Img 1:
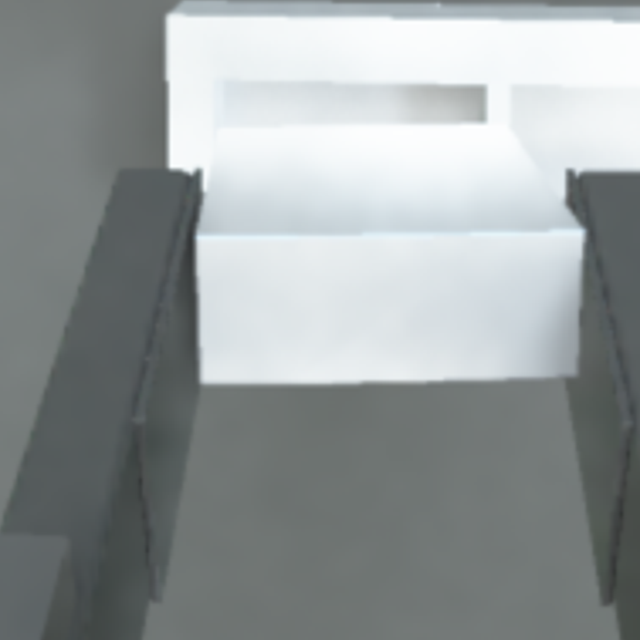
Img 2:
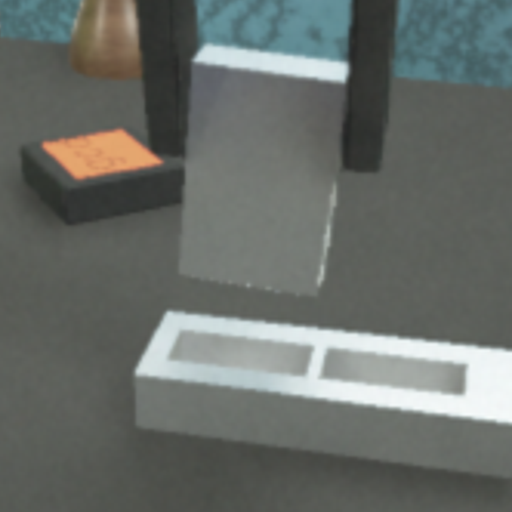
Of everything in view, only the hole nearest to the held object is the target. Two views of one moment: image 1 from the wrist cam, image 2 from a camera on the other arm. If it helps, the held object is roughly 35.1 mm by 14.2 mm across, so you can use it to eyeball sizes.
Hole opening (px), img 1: x=349, y=141
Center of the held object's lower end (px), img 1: x=362, y=182
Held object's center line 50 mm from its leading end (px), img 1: x=389, y=302
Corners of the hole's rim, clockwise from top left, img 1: x=212, y=79, x=487, y=84, x=484, y=202, x=213, y=197
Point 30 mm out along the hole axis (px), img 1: x=343, y=195
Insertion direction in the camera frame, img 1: [0.03, -0.12, 0.99]
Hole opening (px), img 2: x=241, y=352
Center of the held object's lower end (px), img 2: x=252, y=273
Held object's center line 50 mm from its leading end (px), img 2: x=273, y=73
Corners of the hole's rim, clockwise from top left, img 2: x=180, y=329, x=315, y=345, x=306, y=377, x=165, y=359
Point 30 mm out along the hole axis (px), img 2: x=244, y=249
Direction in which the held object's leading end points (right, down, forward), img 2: [-0.07, 0.80, 0.60]
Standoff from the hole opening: 23.4 mm
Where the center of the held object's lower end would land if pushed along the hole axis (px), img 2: x=249, y=353
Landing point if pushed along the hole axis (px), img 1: x=365, y=141
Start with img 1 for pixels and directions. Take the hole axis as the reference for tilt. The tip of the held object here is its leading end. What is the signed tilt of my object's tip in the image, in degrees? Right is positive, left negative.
-4°
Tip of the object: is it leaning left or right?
Left.
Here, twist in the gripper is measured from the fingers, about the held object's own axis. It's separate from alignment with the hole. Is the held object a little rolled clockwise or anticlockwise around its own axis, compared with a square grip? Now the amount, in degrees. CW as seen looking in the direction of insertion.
0°
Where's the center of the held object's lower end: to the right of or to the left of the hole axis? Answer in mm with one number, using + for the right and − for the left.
+2.2
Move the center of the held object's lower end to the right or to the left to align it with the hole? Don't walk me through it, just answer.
Left
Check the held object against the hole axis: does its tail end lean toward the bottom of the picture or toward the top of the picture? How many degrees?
Up, 1°
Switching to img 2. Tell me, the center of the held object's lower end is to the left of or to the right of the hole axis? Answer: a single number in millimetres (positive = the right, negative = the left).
+2.1
